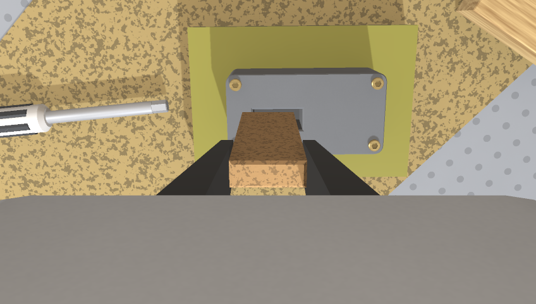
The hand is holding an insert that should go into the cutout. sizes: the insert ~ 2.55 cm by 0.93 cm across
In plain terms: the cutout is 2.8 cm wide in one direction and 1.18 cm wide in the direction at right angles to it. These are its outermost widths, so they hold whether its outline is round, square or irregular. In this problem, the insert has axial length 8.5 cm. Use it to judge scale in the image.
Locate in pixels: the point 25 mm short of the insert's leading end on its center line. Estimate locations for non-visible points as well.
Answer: (268, 132)

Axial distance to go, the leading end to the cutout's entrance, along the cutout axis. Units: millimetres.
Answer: Can't tell exactly from nearly end-on: probably 11 to 39 mm. A look from the side would settle it.

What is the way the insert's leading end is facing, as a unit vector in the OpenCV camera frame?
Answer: [0.00, -0.27, 0.96]

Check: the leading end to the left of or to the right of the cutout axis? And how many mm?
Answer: 5.5 mm left

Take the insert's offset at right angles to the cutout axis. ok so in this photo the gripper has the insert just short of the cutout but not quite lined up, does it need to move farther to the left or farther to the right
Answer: farther to the right

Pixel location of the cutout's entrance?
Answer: (277, 119)

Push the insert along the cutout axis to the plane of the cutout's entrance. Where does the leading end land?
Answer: (268, 110)

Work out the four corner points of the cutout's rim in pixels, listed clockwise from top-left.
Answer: (252, 109), (302, 109), (302, 129), (253, 130)

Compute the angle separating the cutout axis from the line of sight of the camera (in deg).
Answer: 12

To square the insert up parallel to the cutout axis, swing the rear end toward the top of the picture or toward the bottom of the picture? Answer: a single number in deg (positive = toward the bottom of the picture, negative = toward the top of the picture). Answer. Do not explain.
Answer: 0

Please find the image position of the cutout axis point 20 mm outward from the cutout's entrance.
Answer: (278, 127)

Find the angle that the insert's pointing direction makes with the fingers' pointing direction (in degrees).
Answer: 0

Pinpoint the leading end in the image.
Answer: (268, 120)

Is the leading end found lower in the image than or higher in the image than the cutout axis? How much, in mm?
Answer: 5.3 mm higher

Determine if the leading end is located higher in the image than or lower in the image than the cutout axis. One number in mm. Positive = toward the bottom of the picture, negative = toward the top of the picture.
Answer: -5.3

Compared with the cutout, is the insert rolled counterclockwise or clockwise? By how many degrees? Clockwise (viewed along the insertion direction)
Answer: 1° clockwise
